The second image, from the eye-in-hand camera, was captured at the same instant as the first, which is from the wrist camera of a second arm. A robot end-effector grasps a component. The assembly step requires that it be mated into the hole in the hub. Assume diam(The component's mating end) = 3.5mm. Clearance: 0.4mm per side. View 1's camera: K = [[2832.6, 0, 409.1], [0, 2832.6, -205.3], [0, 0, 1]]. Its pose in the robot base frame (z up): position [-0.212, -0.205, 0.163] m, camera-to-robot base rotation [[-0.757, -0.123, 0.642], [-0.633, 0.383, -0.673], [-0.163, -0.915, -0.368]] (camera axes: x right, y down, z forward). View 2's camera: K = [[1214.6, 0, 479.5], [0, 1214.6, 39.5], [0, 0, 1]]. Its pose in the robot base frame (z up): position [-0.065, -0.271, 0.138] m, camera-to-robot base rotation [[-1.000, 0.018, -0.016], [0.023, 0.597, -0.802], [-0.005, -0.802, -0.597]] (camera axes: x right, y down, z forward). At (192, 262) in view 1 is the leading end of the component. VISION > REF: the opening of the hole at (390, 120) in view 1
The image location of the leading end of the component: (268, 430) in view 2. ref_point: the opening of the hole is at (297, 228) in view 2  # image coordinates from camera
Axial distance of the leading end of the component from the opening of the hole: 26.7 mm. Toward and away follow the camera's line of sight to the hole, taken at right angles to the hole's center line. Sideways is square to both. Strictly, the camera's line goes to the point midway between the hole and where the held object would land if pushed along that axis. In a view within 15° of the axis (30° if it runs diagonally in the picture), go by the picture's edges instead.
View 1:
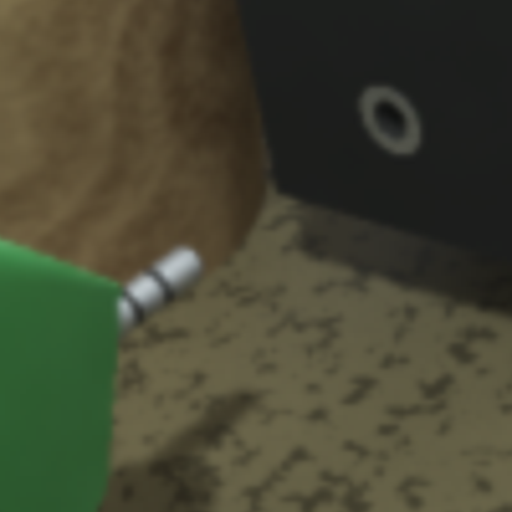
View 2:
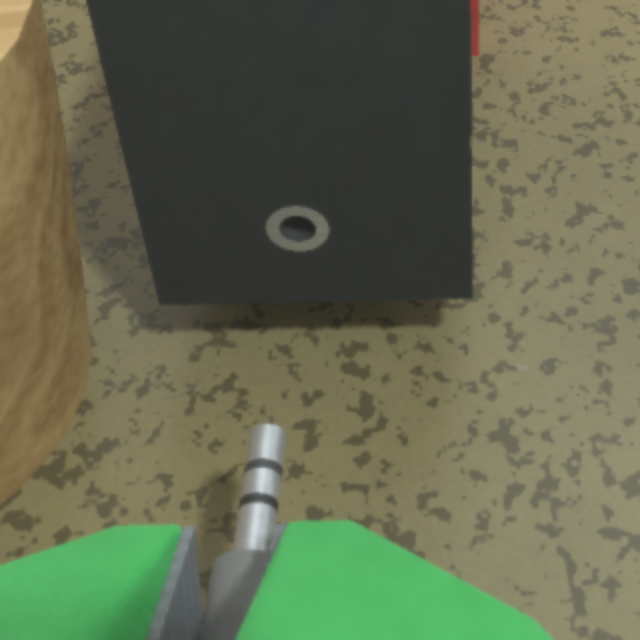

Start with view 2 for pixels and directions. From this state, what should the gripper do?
It's lined up and straight, so push it straight in.
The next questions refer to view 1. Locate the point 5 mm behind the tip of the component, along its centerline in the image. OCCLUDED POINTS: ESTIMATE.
(151, 291)
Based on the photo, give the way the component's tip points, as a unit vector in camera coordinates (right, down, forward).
[0.63, -0.38, 0.67]
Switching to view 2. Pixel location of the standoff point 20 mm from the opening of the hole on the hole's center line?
(278, 373)
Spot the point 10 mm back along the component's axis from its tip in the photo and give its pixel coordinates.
(255, 527)
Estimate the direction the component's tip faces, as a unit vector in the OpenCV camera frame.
[-0.02, -0.60, 0.80]
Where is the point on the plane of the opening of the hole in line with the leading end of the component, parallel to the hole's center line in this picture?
(296, 228)
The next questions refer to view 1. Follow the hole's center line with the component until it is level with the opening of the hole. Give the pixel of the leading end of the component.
(389, 119)
